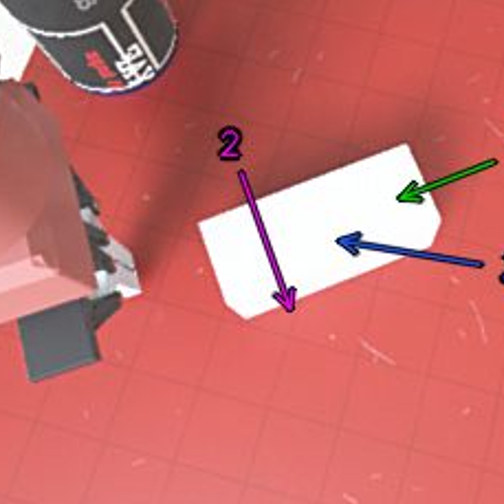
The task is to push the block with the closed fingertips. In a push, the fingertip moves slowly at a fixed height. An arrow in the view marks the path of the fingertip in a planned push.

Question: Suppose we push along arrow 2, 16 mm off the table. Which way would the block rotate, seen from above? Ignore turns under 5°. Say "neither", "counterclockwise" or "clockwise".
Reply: counterclockwise
